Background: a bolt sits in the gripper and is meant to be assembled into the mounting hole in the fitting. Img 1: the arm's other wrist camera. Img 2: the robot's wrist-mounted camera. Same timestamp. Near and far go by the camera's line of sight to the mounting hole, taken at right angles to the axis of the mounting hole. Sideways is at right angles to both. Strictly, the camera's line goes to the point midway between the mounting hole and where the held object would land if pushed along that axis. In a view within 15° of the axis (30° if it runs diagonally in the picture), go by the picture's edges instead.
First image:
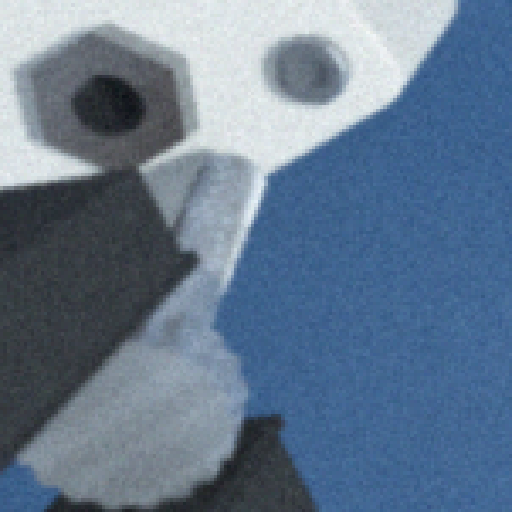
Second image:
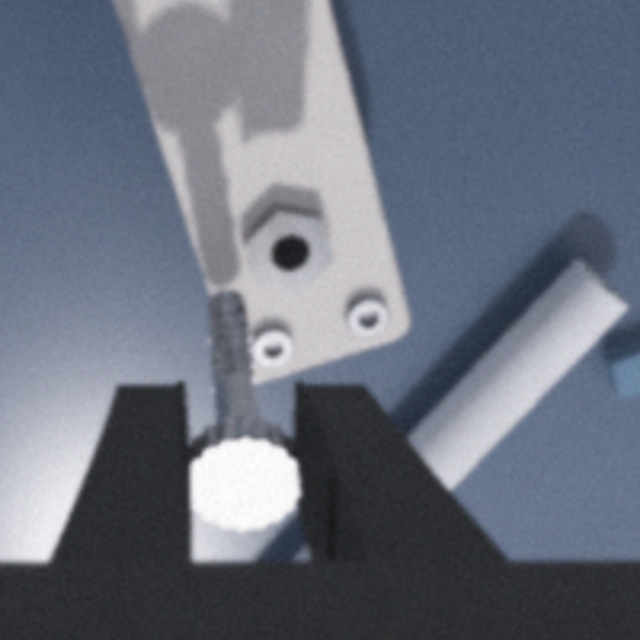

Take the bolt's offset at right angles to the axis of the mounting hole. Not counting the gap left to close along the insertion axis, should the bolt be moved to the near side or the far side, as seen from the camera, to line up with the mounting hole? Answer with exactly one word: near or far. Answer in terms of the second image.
near

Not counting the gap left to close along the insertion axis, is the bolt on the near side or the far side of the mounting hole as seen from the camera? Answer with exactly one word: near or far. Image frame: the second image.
far

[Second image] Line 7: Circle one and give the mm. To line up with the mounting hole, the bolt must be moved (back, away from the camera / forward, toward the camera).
Forward, toward the camera, 3.4 mm

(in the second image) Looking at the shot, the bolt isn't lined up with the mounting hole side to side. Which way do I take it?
Right

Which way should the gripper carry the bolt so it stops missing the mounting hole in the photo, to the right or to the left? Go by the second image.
It should carry it to the right.

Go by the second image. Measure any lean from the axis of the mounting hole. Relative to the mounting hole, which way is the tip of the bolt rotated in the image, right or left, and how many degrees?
Right, 7 degrees

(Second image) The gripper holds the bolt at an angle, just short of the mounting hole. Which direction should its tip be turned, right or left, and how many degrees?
Left, 7 degrees

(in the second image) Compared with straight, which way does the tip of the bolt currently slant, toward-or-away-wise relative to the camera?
Toward the camera

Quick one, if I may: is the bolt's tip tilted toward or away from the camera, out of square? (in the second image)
Toward

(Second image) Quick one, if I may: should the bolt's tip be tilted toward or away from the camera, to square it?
Away
